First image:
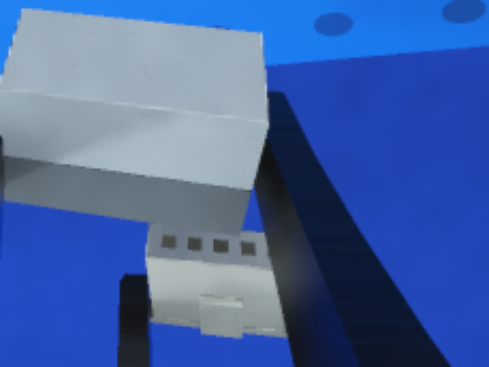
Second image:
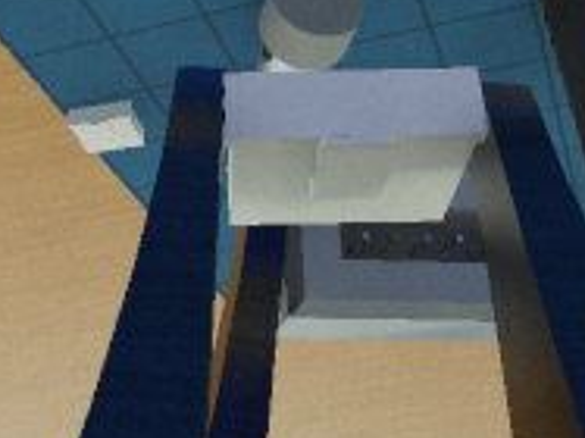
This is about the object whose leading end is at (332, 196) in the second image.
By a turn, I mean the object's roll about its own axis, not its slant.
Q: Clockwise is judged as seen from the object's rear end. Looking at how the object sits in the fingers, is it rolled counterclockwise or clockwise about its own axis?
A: counterclockwise
